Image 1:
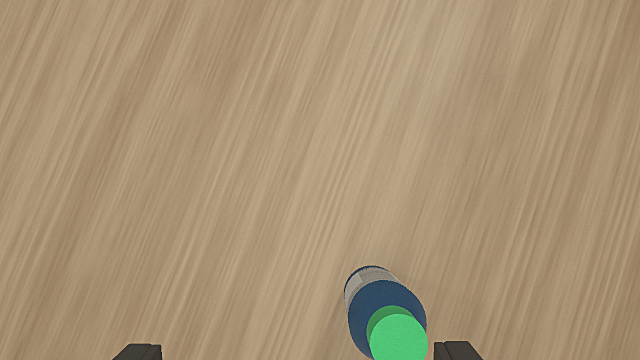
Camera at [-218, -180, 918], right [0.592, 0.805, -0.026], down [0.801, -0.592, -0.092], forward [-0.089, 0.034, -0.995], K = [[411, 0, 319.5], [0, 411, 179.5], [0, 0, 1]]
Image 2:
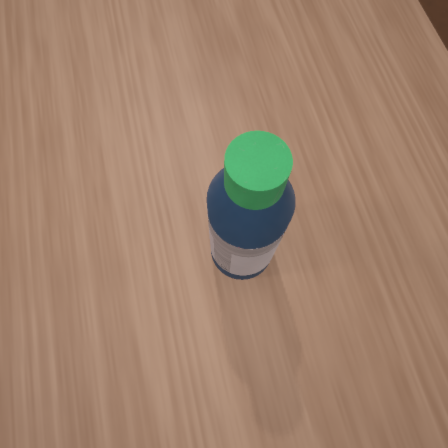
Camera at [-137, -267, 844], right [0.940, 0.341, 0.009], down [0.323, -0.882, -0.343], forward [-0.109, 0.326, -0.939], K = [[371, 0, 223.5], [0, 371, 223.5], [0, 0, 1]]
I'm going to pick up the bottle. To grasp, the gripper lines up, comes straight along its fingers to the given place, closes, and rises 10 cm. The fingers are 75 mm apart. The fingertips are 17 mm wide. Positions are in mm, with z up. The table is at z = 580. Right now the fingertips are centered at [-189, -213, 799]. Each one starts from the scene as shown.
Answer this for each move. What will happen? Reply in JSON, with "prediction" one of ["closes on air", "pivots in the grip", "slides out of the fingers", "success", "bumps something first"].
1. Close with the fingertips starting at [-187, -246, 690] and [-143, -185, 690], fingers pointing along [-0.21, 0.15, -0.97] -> {"prediction": "bumps something first"}
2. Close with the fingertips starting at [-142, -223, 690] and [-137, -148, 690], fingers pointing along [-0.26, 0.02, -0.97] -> {"prediction": "success"}
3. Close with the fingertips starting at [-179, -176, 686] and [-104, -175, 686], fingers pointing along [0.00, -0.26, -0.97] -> {"prediction": "slides out of the fingers"}
